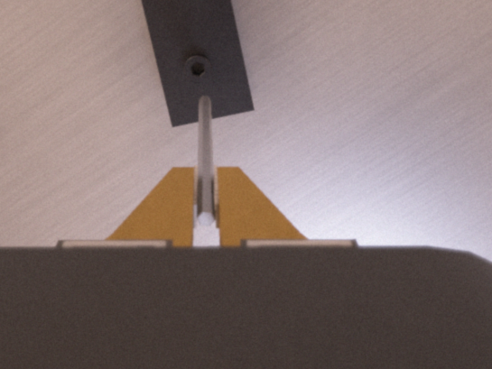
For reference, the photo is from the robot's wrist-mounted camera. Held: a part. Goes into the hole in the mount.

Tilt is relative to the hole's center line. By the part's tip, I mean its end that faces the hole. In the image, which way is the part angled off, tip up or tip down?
Tip up

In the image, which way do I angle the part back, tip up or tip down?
Tip down

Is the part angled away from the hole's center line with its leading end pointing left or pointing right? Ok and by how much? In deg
0°

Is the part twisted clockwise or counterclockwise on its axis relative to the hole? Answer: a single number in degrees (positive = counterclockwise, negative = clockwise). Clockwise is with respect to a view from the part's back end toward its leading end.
9

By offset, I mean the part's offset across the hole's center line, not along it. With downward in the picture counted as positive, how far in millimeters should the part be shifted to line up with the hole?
-7.8 mm

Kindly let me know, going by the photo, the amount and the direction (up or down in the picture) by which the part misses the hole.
Down, 7.8 mm

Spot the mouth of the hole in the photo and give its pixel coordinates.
x=197, y=69

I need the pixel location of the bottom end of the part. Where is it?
x=204, y=100

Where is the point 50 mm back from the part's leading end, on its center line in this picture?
x=205, y=160

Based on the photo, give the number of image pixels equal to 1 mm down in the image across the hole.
2.8

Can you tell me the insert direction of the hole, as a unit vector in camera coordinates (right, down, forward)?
[0.03, -0.23, 0.97]

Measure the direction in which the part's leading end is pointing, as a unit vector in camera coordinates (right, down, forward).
[0.02, -0.26, 0.96]

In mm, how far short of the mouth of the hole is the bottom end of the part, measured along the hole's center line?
Can't tell exactly when looking along the axis: probably 0 to 21 mm. A side view would help.

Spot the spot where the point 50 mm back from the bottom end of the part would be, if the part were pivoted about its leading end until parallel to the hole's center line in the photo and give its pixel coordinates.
x=204, y=153

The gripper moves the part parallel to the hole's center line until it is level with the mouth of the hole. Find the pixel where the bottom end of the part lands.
x=205, y=91
